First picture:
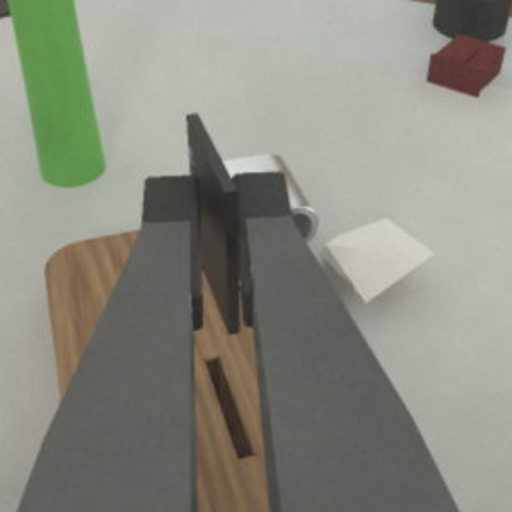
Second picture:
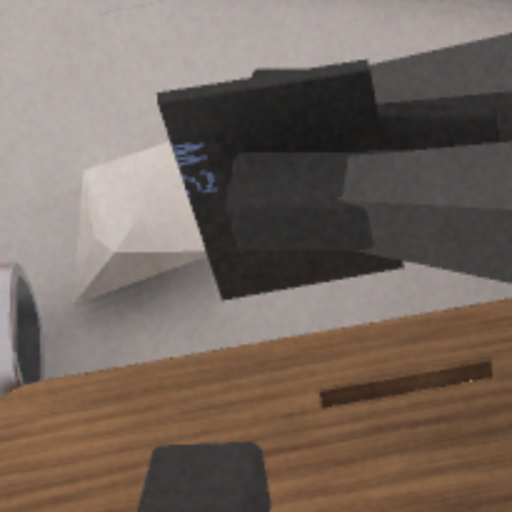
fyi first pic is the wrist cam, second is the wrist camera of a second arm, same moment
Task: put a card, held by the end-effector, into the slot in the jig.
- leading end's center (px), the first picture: [216, 290]
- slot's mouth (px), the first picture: [227, 403]
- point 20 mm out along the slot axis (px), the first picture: [225, 336]
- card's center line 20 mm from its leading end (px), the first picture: [212, 207]
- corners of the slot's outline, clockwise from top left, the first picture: [204, 359], [219, 356], [254, 454], [237, 458]
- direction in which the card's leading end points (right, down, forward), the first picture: [-0.02, 0.78, 0.63]
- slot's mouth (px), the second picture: [406, 382]
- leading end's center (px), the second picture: [313, 279]
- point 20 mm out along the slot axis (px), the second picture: [388, 285]
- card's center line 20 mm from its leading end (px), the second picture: [284, 162]
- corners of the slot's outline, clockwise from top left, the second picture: [318, 390], [489, 359], [493, 375], [321, 406]
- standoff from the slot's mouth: 22.5 mm
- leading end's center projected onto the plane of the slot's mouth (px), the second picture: [340, 389]
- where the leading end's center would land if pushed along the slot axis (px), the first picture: [219, 367]

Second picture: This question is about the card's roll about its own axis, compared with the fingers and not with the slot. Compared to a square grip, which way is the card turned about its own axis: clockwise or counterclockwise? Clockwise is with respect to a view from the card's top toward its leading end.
counterclockwise

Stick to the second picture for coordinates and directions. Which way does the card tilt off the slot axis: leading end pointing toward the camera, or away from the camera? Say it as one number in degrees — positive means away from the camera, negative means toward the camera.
0

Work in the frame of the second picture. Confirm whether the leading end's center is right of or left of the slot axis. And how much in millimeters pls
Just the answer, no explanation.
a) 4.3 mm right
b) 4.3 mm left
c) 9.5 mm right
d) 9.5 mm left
d

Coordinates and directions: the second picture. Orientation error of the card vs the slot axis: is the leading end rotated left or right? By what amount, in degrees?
0°

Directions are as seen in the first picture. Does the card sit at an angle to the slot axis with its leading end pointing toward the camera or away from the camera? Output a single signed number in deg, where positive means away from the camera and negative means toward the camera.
0
